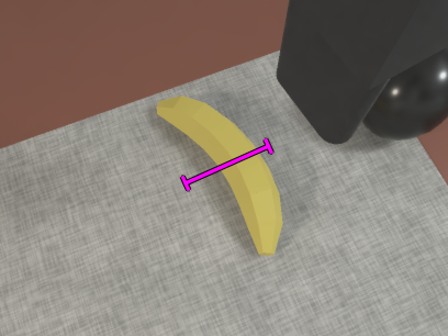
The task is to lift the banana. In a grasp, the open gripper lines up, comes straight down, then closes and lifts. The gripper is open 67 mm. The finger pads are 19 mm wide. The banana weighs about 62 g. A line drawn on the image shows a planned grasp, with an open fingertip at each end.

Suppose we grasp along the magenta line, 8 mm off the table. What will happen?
It's held firmly, and lifts cleanly.
